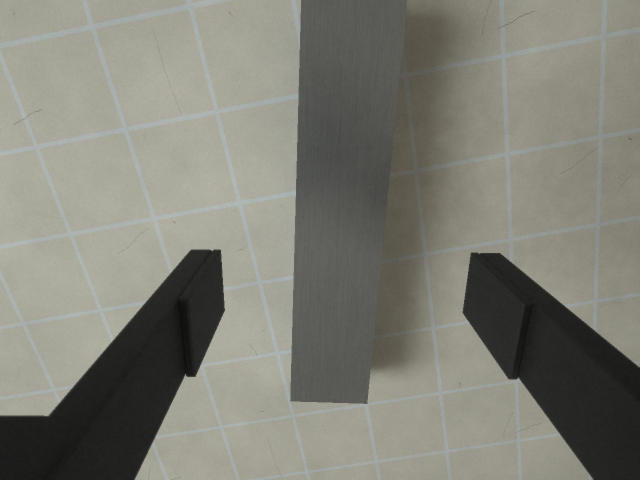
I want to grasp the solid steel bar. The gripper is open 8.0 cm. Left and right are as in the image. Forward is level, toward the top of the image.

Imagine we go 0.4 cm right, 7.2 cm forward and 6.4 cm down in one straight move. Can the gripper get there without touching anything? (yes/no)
yes
